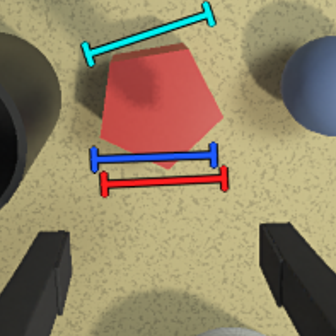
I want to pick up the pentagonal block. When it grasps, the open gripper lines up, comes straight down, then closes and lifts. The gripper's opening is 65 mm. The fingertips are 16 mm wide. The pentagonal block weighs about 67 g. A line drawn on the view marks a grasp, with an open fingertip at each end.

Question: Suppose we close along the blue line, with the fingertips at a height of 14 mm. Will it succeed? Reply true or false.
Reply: false
